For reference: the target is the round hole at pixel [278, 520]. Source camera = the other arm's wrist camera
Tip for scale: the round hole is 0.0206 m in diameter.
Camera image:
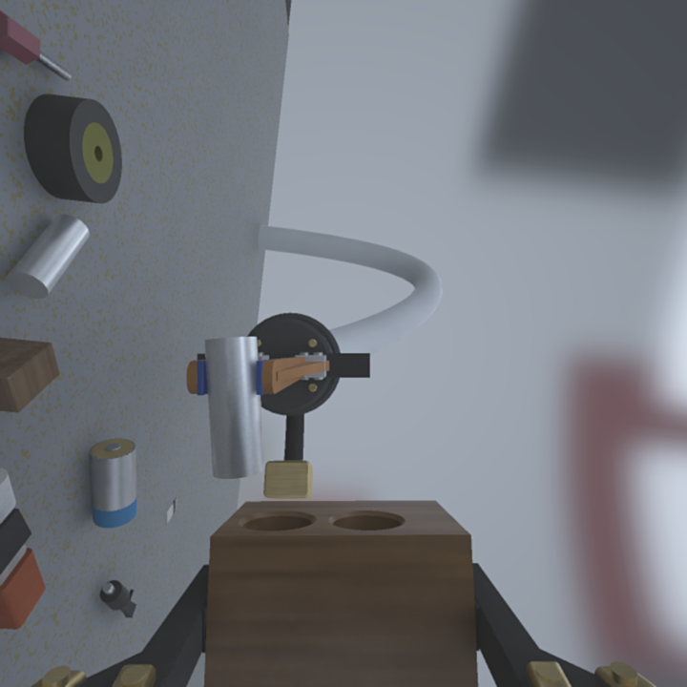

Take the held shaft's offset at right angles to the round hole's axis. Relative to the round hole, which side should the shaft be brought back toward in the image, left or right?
Right

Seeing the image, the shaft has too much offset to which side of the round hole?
The left

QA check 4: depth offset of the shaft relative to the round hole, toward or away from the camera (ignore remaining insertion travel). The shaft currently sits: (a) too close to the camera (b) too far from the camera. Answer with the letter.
b

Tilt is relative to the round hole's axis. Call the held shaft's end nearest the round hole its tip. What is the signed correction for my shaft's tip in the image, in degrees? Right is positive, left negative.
-5.1°

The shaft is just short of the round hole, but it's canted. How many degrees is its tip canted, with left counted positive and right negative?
-5.1°

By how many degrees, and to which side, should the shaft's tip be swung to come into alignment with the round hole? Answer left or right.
5.1 degrees, left

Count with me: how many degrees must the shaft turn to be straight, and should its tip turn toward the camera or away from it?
6.6 degrees, toward the camera.
